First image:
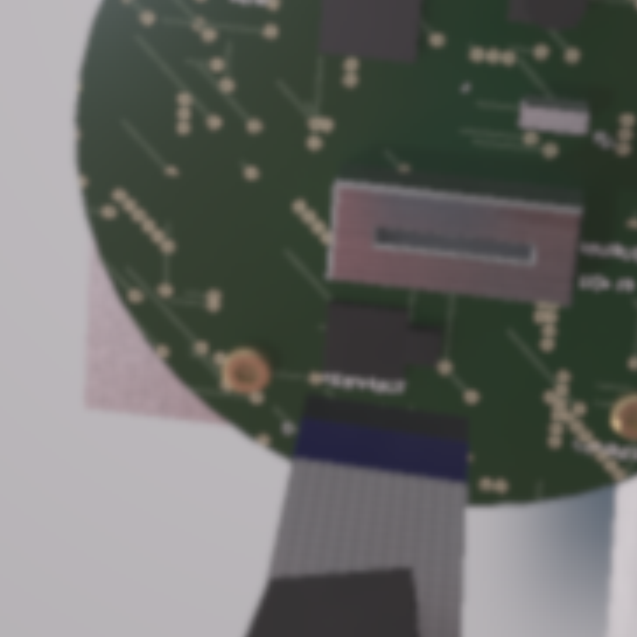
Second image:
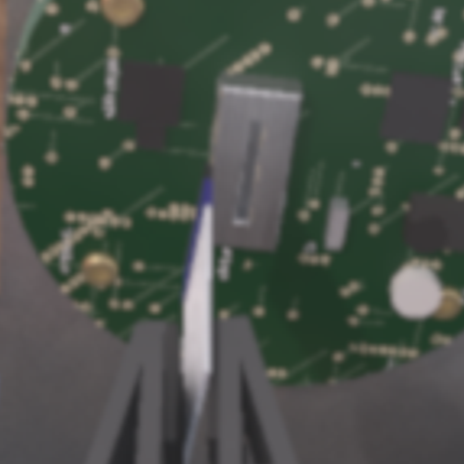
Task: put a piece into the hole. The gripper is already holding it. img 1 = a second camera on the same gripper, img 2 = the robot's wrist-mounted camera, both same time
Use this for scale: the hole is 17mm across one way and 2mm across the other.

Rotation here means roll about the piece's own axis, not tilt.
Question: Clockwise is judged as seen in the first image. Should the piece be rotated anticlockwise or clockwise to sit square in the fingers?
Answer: Anticlockwise
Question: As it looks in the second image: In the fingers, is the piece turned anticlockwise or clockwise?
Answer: Clockwise
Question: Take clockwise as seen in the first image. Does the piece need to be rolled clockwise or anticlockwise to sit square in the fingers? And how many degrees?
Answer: 14.2° anticlockwise
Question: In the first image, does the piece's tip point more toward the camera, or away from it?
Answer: Away
